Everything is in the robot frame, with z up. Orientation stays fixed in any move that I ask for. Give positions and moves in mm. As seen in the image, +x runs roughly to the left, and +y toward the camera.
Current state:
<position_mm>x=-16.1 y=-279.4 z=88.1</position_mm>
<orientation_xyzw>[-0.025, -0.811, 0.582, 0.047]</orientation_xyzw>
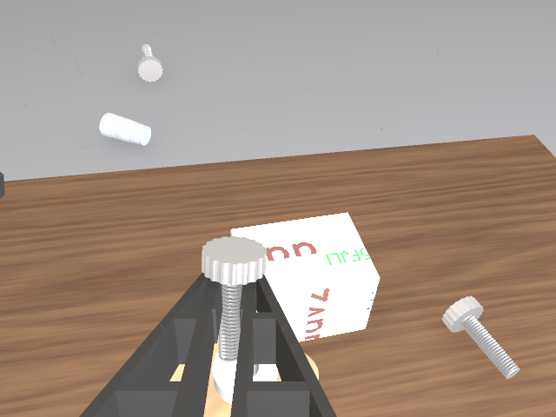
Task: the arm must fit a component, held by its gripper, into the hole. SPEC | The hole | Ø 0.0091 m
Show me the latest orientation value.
[-0.025, -0.811, 0.582, 0.047]
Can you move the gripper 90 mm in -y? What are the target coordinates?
x=-16.1 y=-369.4 z=88.1
